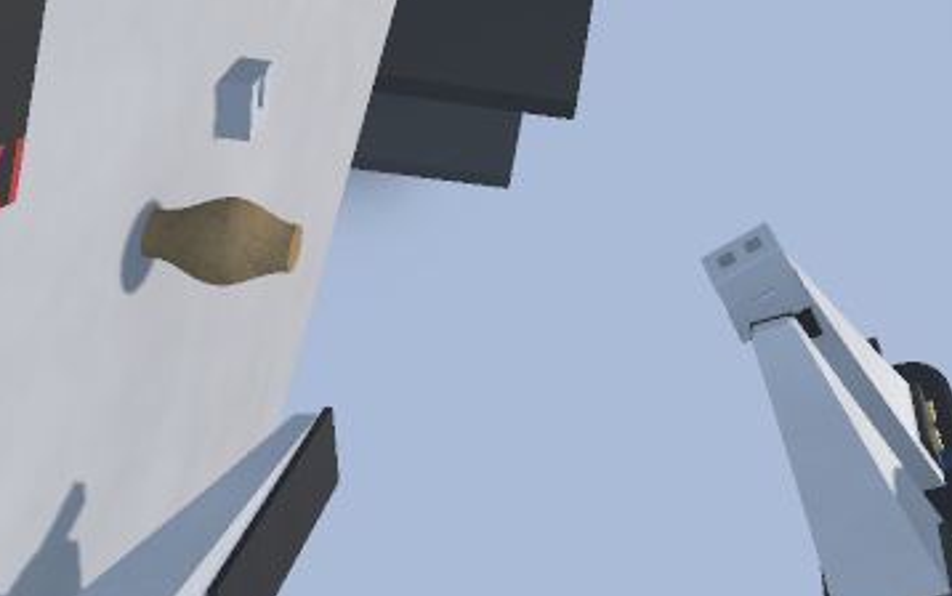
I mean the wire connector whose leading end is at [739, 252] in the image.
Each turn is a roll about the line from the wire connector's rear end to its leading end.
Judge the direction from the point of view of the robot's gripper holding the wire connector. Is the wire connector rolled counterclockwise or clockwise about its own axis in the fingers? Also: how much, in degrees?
Clockwise, 18°
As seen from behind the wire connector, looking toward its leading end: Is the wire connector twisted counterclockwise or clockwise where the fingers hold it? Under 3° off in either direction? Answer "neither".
Clockwise
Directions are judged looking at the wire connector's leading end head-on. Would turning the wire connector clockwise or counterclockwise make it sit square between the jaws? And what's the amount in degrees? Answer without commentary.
Clockwise, 18°
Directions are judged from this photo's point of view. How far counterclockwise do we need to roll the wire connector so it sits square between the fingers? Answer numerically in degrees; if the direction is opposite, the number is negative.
-18
